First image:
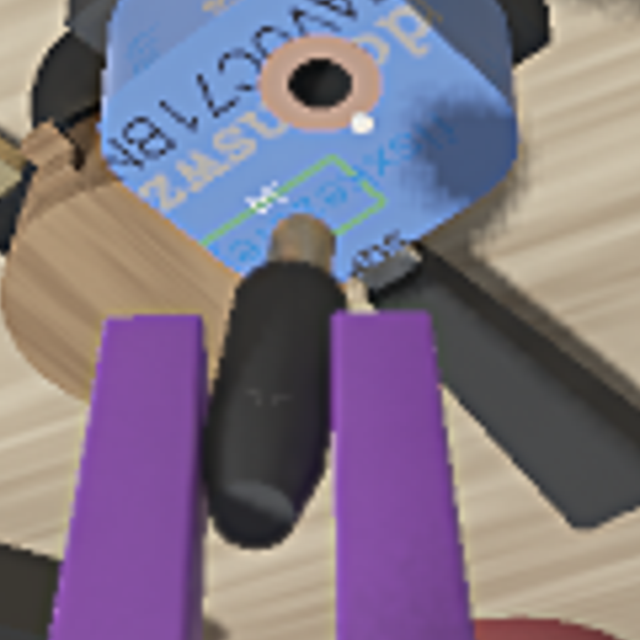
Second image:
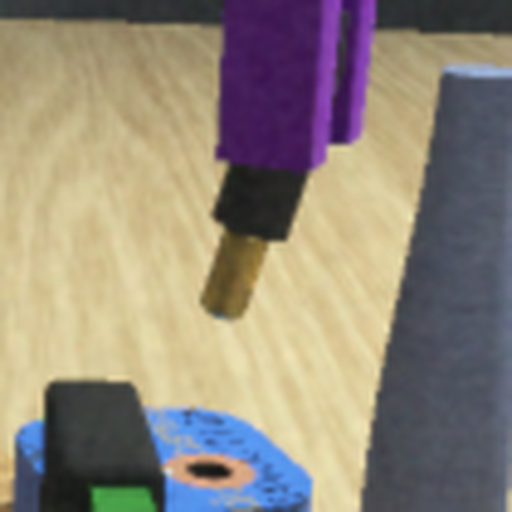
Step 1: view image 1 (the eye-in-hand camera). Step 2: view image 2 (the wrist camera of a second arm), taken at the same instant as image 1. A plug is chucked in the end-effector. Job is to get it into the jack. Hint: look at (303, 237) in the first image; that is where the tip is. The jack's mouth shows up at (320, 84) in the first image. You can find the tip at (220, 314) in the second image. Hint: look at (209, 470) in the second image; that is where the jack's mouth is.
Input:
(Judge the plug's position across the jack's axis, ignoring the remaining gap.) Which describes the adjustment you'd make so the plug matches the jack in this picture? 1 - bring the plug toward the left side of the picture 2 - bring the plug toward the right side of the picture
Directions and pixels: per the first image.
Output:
2
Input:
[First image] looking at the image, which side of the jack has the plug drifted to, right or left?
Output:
left
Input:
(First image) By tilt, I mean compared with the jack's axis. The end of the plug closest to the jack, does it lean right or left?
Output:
It leans right.
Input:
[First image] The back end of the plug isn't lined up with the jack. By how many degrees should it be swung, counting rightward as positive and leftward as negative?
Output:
+5°
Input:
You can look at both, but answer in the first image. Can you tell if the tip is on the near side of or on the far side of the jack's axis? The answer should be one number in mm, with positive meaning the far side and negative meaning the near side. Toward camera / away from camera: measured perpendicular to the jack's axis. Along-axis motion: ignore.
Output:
1
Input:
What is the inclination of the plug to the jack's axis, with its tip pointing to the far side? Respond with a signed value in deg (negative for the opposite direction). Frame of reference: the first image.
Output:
12
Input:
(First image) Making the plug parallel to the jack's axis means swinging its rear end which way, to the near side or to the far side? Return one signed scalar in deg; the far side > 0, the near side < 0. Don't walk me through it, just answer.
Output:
12
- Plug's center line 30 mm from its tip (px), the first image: (264, 452)
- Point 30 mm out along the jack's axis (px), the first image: (321, 325)
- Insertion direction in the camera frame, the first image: [-0.02, -0.75, 0.66]
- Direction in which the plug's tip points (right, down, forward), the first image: [0.07, -0.59, 0.81]
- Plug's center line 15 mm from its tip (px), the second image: (259, 195)
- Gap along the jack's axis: 19 mm
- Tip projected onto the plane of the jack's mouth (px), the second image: (209, 466)
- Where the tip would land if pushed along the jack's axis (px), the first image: (304, 88)
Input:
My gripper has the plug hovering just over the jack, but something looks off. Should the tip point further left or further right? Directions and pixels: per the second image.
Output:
Further right.
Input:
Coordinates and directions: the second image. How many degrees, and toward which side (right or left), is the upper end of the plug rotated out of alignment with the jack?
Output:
13° to the right
